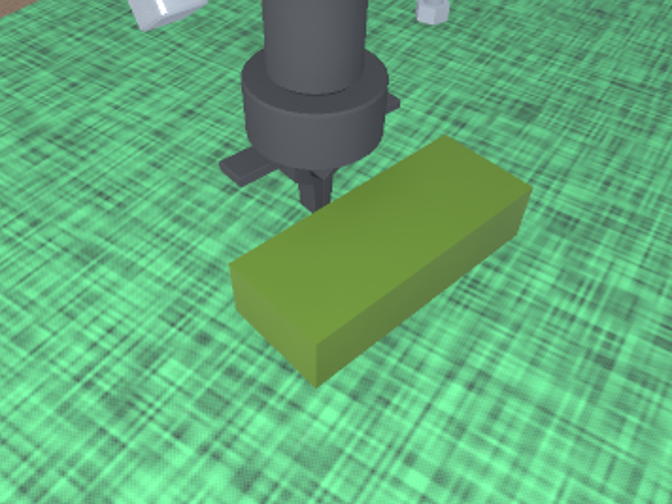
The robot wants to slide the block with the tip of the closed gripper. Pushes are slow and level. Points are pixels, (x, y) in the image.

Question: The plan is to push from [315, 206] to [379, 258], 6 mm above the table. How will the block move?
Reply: It slides along with almost no turn.
